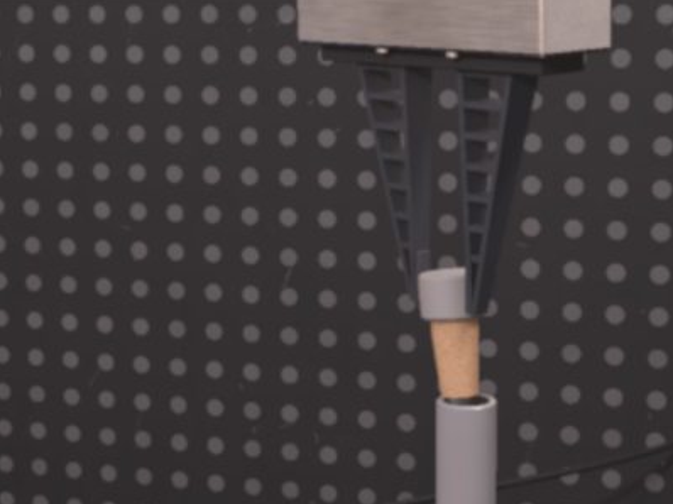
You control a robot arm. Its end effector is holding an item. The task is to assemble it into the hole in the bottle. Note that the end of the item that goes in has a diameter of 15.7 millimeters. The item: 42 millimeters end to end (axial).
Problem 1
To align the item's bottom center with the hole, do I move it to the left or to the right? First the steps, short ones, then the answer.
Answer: Bottom at (459, 394), hole at (466, 400)
Gap along the axis ≈ 2.5 mm
Pushed straight in, it lands at (459, 401)
Its miss has a component of 6.7 px to the left
Scale that way ≈ 2.95 px/mm
Offset = 6.7 / 2.95 = 2.3 mm
=> right

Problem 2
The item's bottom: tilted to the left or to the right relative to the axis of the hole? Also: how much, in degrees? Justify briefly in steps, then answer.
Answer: Bottom at (459, 394)
30 mm back along its center line: (453, 306)
If it were straight, that would be at (460, 307)
The difference has a component of 7.6 px to the left
At about 2.98 px/mm, that's 7.6 / 2.98 = 2.6 mm
Its upper end leans asin(2.6 / 30) = 5° that way, so its bottom points to the right
=> right, 5 degrees

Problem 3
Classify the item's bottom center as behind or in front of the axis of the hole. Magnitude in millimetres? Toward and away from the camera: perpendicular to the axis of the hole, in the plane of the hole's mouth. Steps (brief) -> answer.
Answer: Bottom at (459, 394), hole at (466, 400)
Gap along the axis ≈ 2.5 mm
Pushed straight in, it lands at (459, 401)
Its miss has a component of 1.6 px toward the viewer
Scale that way ≈ 0.77 px/mm
Offset = 1.6 / 0.77 = 2.1 mm
=> in front, 2.1 mm

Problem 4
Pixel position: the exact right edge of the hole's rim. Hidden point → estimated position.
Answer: (490, 400)

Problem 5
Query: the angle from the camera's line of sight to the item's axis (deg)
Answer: 79 degrees

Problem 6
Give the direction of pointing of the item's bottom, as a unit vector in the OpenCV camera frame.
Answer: [0.09, 0.99, 0.07]

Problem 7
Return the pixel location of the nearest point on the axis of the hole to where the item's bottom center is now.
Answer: (466, 392)
